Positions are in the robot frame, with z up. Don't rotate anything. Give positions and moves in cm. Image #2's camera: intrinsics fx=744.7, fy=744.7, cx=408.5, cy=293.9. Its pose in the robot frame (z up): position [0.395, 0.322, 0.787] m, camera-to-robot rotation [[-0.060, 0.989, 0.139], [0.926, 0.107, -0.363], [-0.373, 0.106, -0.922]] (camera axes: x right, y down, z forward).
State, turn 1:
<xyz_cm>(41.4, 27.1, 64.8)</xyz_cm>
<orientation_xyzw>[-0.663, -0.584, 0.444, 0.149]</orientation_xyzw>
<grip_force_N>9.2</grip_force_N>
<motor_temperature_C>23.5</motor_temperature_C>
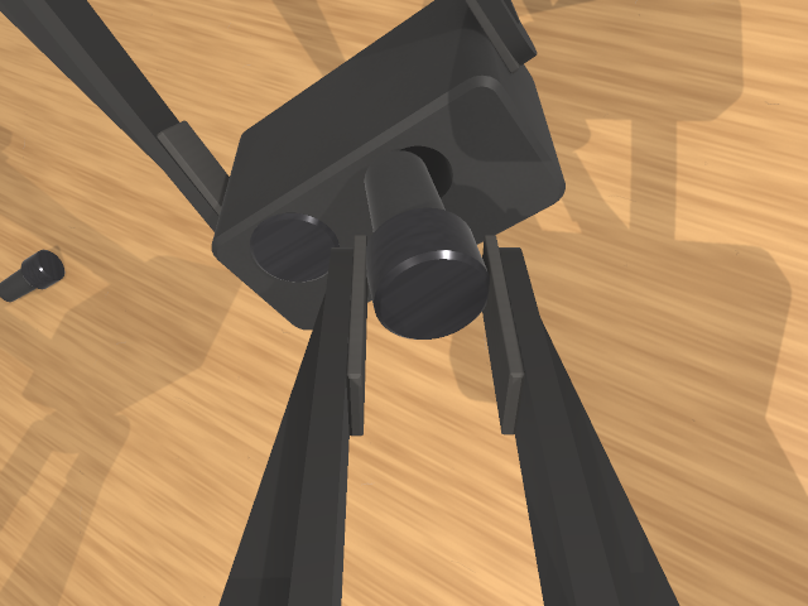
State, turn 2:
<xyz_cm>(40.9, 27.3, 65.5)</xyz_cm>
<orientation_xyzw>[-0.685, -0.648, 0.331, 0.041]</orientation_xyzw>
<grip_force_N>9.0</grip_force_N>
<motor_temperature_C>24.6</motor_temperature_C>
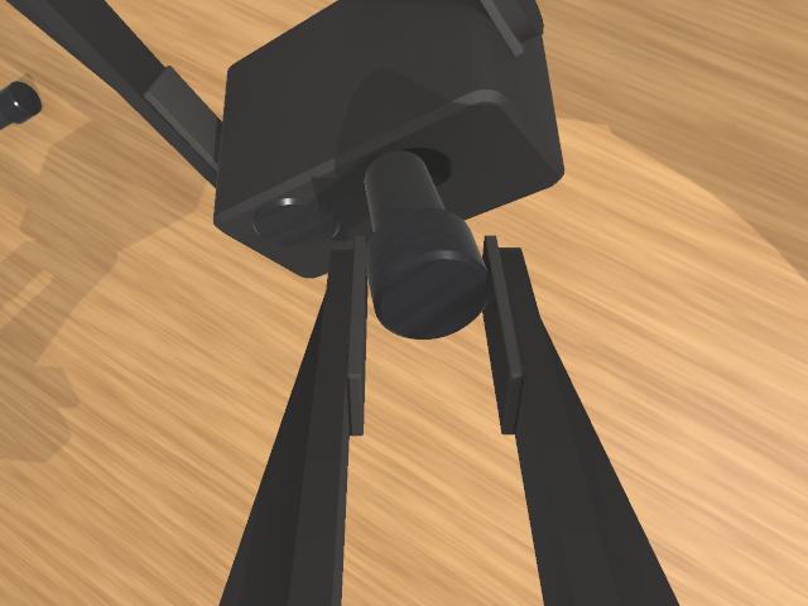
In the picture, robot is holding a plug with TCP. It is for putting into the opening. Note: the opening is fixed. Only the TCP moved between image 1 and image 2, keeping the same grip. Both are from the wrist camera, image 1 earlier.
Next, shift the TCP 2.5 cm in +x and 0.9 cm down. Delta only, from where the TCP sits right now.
(2.5, 0.0, -0.9)

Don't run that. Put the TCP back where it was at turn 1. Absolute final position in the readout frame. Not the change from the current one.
(41.4, 27.1, 64.8)
